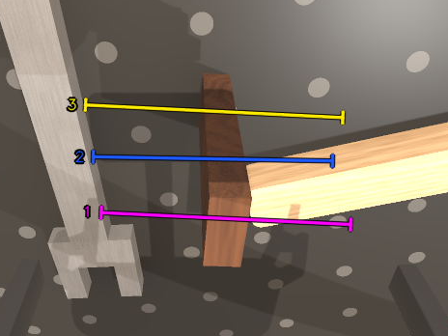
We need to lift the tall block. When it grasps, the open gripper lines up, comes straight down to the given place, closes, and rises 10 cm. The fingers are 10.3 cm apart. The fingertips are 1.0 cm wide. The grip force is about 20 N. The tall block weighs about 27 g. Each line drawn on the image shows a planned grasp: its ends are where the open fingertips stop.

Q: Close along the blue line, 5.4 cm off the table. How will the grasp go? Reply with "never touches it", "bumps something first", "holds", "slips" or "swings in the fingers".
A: holds
